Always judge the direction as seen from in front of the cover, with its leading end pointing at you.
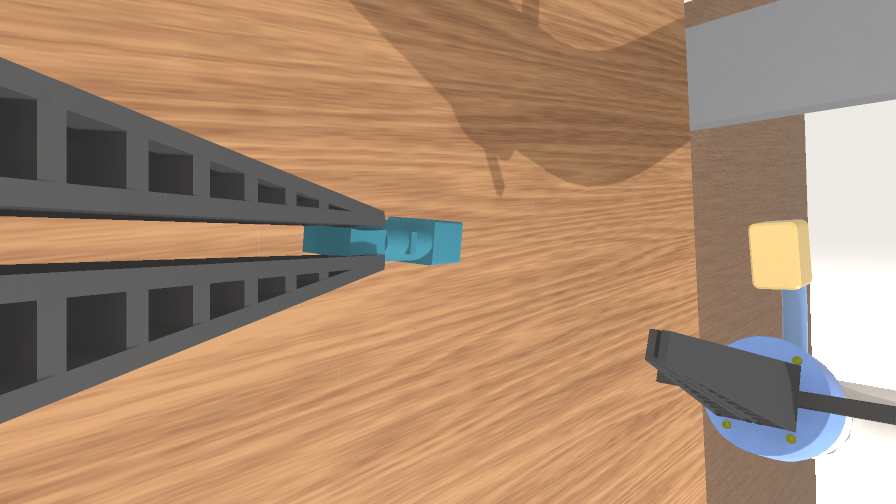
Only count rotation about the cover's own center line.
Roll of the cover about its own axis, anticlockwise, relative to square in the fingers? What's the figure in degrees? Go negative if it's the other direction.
+5
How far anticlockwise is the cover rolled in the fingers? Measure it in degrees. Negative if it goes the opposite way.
+5
